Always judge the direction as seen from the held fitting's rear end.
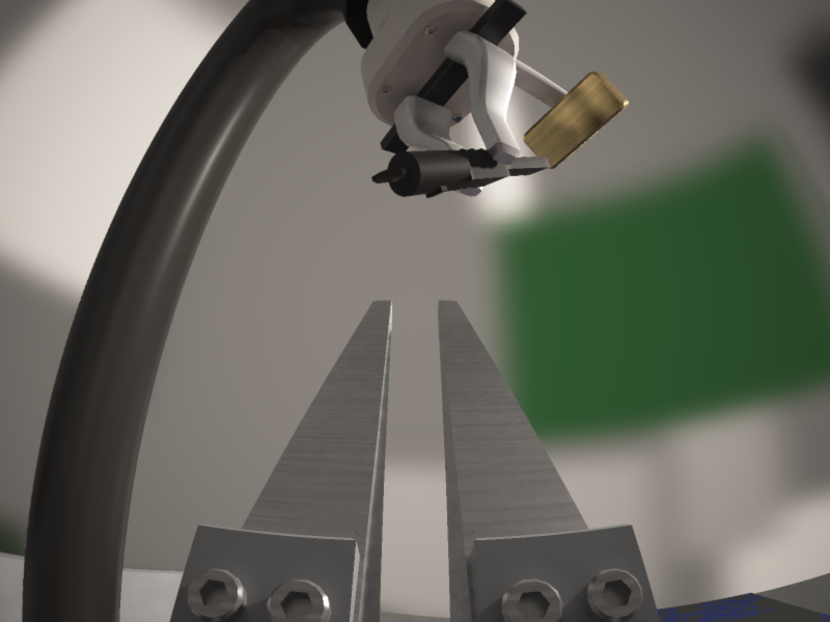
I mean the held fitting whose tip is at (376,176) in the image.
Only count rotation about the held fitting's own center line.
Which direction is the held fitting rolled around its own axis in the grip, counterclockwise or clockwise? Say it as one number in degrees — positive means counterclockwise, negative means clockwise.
+19.6
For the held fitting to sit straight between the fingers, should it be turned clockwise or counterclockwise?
Clockwise
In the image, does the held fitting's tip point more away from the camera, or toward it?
Toward
